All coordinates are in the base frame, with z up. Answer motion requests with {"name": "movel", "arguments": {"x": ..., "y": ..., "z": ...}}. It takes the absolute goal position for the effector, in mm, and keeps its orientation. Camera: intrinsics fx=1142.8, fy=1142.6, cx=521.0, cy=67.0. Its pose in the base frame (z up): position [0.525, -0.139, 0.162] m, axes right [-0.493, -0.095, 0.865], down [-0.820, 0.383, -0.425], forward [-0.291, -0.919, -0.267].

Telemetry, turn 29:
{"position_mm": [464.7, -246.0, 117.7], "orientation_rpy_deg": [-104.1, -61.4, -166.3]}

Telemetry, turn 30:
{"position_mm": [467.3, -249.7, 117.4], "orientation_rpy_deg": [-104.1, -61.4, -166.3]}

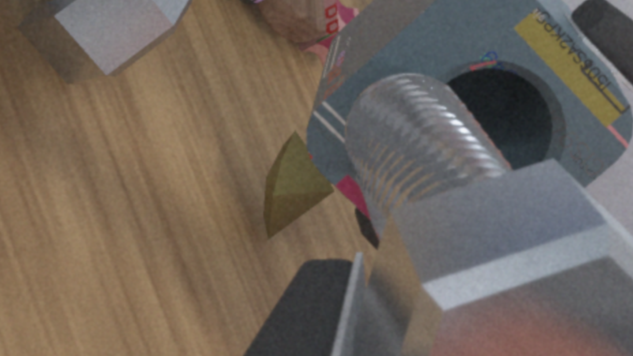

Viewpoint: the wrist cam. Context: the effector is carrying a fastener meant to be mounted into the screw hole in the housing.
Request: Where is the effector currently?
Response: [467.3, -249.7, 117.4]
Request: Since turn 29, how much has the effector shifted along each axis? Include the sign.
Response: [2.6, -3.7, -0.3]
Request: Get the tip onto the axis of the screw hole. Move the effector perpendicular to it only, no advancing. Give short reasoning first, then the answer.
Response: Now at [467.3, -249.7, 117.4]
Move by [-8.5, -2.2, 10.2]
x: 467.3 - 8.5 = 458.8
y: -249.7 - 2.2 = -251.9
z: 117.4 + 10.2 = 127.6
Answer: {"name": "movel", "arguments": {"x": 458.8, "y": -251.9, "z": 127.6}}
